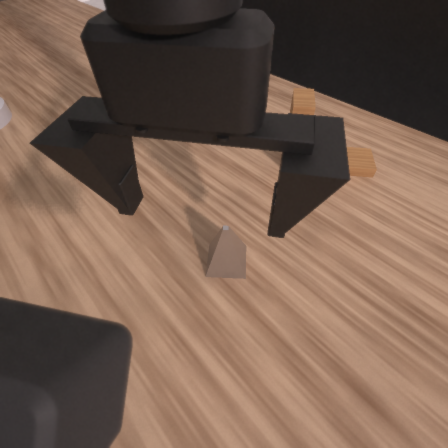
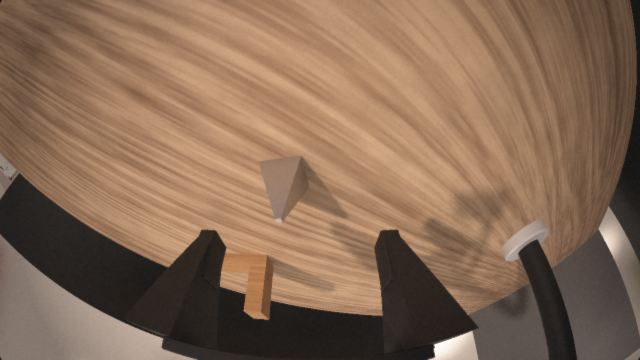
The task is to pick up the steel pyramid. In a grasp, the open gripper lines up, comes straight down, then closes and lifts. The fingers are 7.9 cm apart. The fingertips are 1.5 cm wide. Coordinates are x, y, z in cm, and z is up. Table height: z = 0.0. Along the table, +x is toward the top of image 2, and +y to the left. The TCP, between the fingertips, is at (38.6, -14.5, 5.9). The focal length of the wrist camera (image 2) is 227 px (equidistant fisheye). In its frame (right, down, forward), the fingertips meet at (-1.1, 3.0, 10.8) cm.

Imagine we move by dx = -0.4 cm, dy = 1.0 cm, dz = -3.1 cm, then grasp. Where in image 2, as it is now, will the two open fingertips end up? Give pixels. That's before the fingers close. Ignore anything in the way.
(222, 200) and (350, 200)

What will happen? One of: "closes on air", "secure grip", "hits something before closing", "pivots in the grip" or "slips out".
secure grip

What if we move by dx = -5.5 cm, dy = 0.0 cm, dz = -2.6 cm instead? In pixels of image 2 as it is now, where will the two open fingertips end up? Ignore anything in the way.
(253, 249) and (356, 248)

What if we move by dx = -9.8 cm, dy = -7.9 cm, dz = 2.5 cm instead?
(355, 325) and (441, 311)

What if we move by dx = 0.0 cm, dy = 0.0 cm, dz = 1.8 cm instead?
(214, 269) and (382, 271)

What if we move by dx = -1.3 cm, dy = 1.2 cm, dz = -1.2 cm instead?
(215, 233) and (347, 234)

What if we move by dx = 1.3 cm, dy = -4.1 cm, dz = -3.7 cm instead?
(301, 171) and (432, 170)

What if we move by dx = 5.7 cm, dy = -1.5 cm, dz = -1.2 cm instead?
(222, 126) and (431, 126)

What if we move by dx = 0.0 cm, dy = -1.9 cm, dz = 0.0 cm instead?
(256, 241) and (411, 237)
